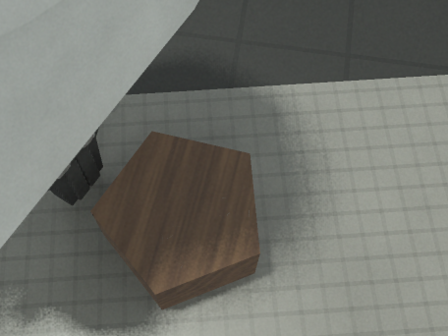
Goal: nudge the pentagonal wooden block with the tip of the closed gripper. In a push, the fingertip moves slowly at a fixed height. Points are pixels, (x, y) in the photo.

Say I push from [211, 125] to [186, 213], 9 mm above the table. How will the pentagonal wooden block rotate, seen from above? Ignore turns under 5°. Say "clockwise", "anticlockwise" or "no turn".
no turn
